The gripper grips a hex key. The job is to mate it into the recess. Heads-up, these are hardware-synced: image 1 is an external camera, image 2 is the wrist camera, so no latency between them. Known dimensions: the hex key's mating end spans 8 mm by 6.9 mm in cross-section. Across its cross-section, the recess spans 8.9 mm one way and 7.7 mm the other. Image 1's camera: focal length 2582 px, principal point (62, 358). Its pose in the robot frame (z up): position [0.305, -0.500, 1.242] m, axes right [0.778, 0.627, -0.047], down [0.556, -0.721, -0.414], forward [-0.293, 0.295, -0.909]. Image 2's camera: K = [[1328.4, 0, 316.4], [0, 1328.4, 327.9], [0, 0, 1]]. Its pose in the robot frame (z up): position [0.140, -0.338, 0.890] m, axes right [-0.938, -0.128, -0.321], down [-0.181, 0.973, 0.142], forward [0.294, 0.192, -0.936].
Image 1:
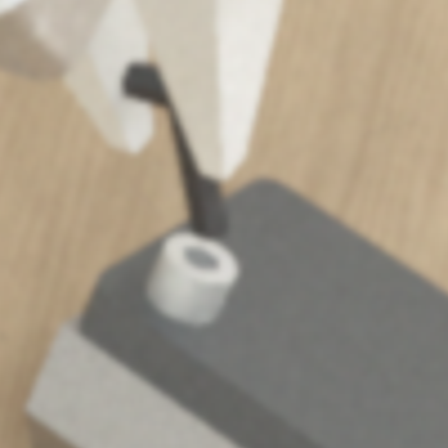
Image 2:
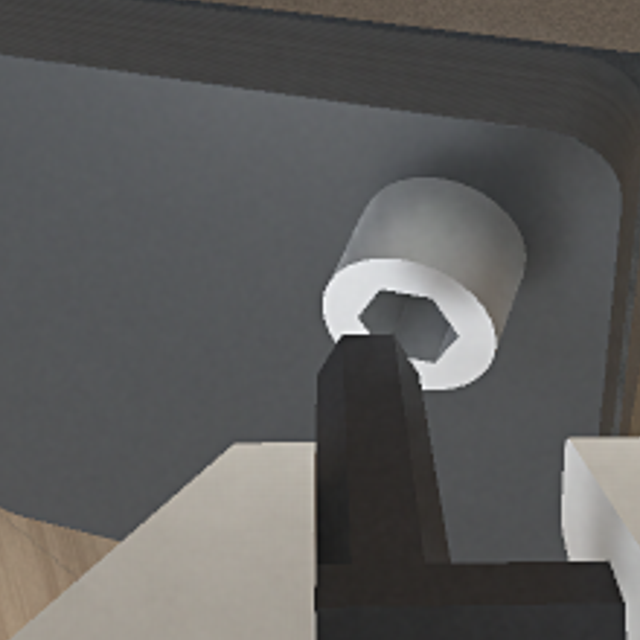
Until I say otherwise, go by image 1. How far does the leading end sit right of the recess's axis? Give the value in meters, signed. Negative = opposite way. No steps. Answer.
-0.0005

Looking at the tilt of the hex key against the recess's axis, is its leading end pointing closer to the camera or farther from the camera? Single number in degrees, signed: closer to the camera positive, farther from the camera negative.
-16.0

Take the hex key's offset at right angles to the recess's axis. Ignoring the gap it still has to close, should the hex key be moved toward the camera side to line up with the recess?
No

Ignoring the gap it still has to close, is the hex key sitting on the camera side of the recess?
Yes

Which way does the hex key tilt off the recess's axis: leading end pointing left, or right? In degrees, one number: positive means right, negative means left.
26.3

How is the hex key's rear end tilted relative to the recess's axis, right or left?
Left
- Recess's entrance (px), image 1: (200, 258)
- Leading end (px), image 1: (210, 230)
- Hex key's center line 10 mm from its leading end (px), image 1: (203, 192)
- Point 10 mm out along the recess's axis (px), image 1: (219, 218)
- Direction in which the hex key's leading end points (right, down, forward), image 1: [0.18, 0.71, 0.67]
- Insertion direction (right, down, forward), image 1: [-0.33, 0.76, 0.56]
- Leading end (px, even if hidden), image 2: (367, 372)
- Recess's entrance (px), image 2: (407, 326)
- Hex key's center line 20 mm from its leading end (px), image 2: (378, 503)
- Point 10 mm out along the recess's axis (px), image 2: (370, 413)
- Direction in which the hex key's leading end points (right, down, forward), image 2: [0.00, -0.39, 0.92]
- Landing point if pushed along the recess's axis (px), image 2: (400, 298)
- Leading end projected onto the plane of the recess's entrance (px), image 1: (195, 265)
